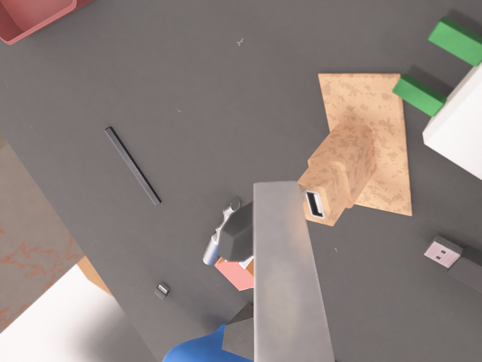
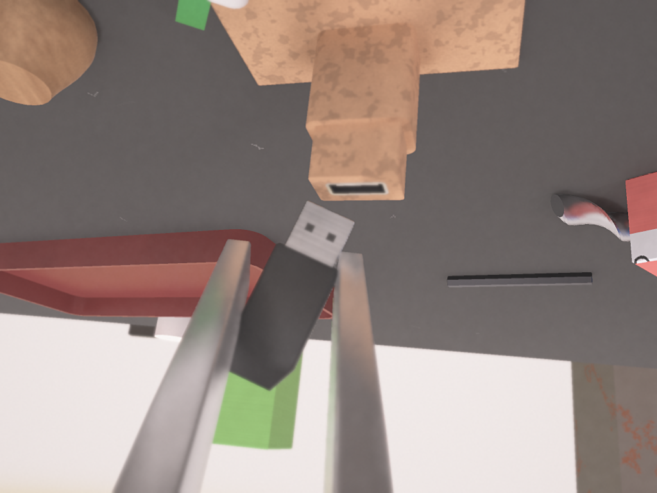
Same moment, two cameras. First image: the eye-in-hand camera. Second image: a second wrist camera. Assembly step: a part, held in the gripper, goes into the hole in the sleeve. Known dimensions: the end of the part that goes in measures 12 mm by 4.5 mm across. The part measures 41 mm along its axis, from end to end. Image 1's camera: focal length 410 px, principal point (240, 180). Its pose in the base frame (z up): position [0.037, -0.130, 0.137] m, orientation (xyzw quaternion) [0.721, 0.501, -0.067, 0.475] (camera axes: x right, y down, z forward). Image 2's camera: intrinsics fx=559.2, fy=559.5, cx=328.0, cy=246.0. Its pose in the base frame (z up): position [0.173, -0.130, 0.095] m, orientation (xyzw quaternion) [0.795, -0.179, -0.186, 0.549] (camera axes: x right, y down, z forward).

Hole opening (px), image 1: (314, 204)
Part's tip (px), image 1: (299, 198)
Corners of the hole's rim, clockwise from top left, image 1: (306, 191), (317, 193), (323, 217), (312, 214)
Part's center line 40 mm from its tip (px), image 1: (227, 244)
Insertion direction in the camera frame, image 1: [0.57, -0.62, 0.54]
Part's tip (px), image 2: (330, 213)
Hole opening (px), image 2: (357, 188)
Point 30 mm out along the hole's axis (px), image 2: (345, 319)
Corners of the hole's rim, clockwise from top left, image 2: (328, 184), (382, 183), (385, 192), (333, 193)
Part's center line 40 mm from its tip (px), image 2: (252, 374)
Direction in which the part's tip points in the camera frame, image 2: [0.42, -0.88, 0.21]
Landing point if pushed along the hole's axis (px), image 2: (332, 194)
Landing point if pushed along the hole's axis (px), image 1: (305, 190)
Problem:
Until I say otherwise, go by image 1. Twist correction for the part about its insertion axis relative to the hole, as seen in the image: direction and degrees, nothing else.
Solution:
counterclockwise 18°
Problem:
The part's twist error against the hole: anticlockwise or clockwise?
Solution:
The twist error is clockwise.
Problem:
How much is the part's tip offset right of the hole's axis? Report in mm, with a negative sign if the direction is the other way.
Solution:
-6
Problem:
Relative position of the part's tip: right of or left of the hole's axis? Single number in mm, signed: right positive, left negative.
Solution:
-6
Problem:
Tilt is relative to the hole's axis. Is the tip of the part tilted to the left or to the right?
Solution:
The tip is tilted to the right.
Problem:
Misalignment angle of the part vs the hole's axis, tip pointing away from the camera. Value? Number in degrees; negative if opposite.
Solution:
16
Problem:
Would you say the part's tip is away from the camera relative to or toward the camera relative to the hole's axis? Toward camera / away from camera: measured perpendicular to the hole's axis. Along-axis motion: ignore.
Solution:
Toward
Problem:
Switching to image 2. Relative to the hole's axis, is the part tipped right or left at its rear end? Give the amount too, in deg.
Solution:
Left, 19 degrees
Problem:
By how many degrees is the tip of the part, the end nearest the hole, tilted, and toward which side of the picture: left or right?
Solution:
19° to the right
